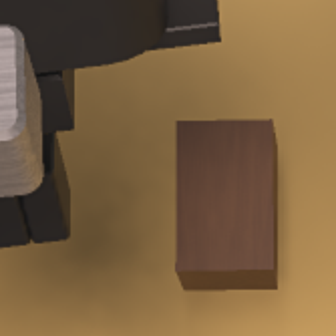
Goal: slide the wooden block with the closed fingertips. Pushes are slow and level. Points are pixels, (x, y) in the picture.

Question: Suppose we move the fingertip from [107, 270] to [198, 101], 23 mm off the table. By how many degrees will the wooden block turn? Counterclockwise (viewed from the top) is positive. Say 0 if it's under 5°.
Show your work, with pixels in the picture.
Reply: In the picture, it goes mostly up.
The center of mass is at [227, 206]. Projected to the push's height, it's at [225, 198].
The push's line passes left of the center of mass.
Pushing up, left of the center of mass, turns it clockwise.
Answer: -21
